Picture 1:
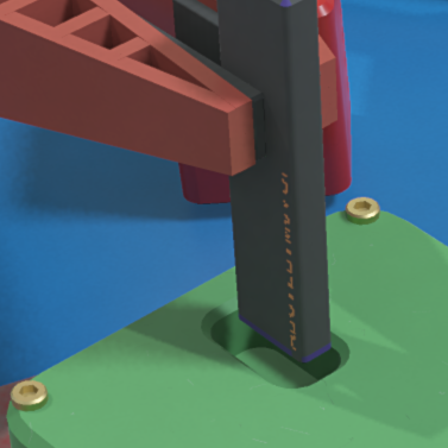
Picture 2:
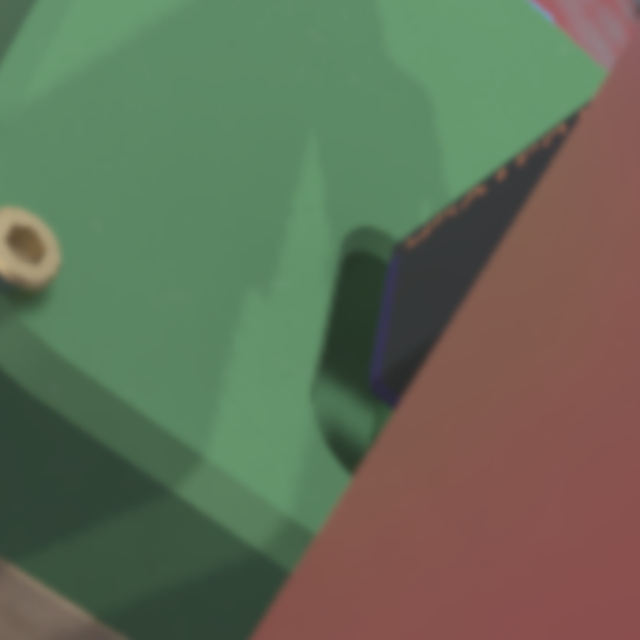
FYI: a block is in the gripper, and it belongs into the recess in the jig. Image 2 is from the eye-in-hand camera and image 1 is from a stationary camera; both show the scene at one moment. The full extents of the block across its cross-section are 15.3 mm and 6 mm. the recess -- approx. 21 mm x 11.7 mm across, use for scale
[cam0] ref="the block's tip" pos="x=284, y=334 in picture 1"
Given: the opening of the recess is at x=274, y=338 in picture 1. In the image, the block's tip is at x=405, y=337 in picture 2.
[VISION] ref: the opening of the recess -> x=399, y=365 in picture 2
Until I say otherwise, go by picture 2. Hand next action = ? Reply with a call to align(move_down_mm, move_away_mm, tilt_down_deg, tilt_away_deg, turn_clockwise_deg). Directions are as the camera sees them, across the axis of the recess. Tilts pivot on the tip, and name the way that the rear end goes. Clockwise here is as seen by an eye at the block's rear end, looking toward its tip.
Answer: align(1.4, -0.8, 0, 0, 0)
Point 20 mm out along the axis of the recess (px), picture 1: x=268, y=229
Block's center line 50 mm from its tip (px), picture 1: x=268, y=47
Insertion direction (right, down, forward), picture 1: [0.05, 0.75, 0.65]
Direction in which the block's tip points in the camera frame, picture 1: [0.05, 0.75, 0.66]
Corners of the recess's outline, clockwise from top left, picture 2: x=360, y=222, x=467, y=309, x=444, y=527, x=317, y=434
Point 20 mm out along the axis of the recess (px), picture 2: x=604, y=219
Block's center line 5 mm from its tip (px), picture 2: x=454, y=302
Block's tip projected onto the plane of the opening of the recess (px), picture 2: x=394, y=345
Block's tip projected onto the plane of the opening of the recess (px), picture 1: x=285, y=340
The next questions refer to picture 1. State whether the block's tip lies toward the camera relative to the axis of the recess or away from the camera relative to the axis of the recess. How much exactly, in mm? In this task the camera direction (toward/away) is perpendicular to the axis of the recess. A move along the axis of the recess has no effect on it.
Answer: Toward, 1 mm
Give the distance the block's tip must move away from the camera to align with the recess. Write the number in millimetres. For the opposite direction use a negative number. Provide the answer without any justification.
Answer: 1
